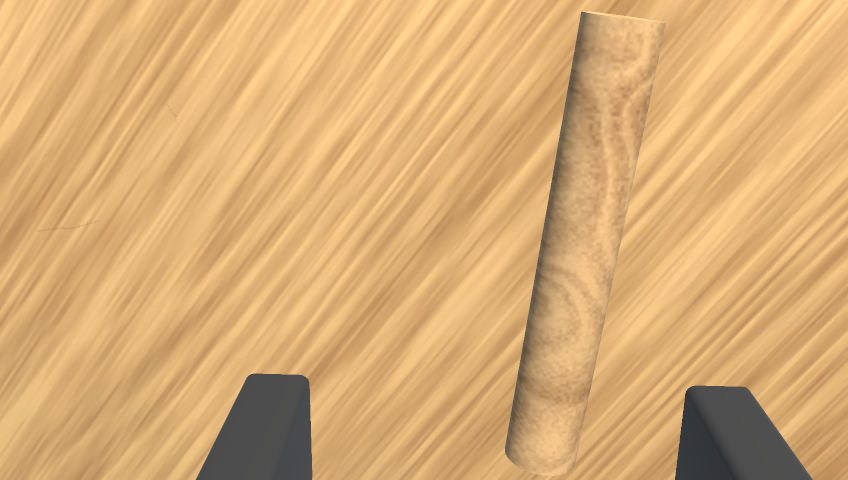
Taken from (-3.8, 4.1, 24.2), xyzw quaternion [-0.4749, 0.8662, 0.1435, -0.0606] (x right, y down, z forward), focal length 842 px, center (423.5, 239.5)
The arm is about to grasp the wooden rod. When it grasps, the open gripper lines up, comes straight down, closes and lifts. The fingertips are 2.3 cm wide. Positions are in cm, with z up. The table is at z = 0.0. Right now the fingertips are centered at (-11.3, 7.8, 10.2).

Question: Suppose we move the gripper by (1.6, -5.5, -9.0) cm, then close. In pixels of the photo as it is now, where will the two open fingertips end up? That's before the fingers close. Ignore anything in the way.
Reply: (492, 122) and (746, 126)

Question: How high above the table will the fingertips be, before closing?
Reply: 1.2 cm

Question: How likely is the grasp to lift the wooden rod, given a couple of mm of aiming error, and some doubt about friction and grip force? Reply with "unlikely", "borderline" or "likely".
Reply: borderline

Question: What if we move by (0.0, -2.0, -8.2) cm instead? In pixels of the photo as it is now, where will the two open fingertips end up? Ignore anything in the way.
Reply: (418, 241) and (668, 247)
